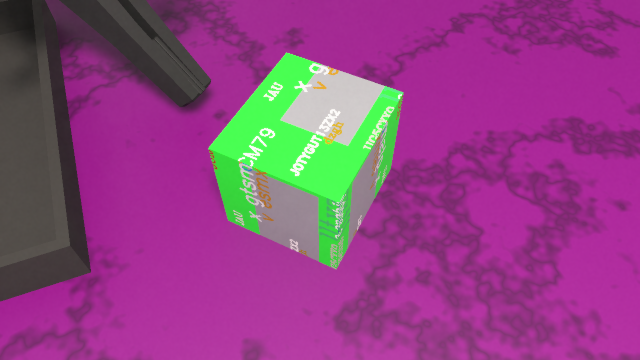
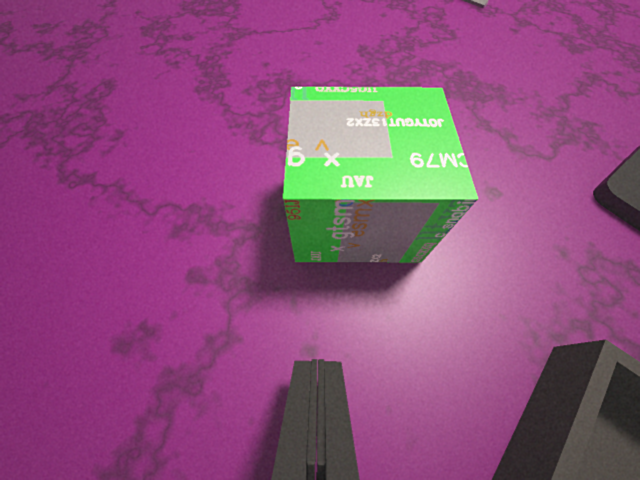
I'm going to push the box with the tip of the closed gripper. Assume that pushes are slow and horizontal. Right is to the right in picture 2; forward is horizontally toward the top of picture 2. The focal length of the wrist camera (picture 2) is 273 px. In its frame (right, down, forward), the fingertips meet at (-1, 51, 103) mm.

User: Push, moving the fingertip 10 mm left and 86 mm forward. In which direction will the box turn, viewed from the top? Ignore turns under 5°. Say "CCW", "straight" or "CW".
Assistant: CW
